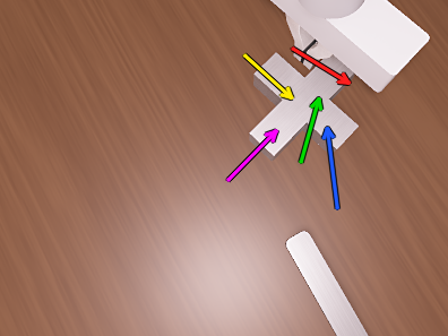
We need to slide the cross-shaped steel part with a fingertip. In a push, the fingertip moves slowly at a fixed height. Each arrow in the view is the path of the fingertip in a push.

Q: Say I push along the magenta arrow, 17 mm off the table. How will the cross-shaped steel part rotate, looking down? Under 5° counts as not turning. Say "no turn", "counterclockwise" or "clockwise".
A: no turn
